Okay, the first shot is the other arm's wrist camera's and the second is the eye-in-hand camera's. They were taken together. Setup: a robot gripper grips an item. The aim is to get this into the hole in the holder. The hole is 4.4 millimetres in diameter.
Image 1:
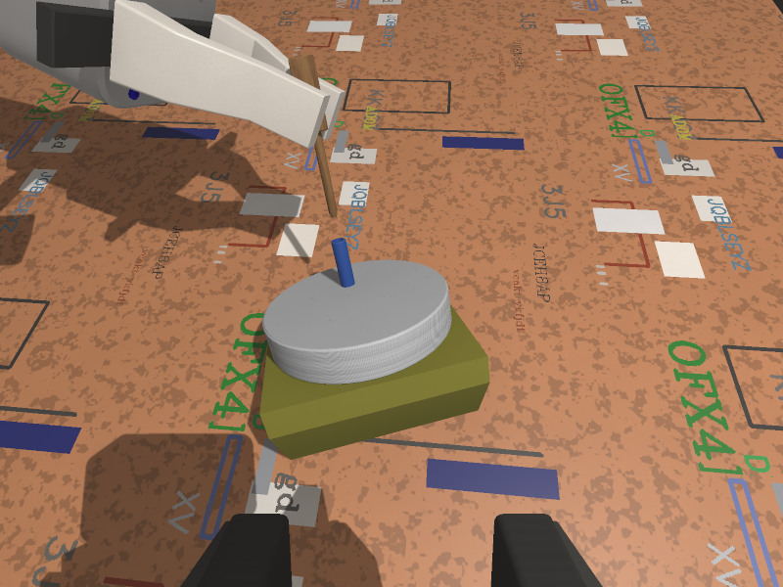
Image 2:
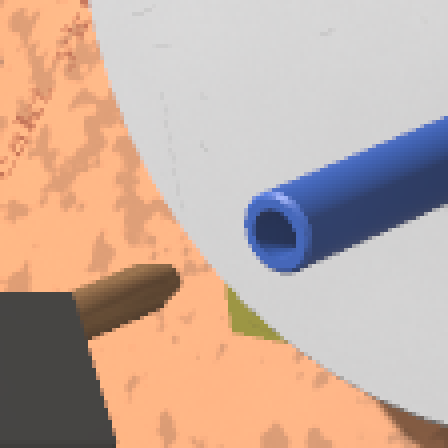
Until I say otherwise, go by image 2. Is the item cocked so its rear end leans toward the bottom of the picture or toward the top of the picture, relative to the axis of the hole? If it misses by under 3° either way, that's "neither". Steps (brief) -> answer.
Tip at (169, 278)
10 mm back along its center line: (76, 317)
If it were straight, that would be at (77, 317)
The difference has a component of 1.2 px toward the top of the picture
At about 12.8 px/mm, that's 1.2 / 12.8 = 0.1 mm
Its rear end leans asin(0.1 / 10) = 1° that way, so its tip points toward the bottom of the picture
Answer: neither
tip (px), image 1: (334, 216)
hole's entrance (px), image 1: (338, 240)
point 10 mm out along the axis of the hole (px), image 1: (333, 220)
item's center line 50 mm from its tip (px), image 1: (310, 103)
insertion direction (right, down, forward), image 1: [0.16, 0.88, 0.44]
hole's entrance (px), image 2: (274, 234)
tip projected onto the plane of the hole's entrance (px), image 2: (269, 235)
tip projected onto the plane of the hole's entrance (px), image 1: (339, 239)
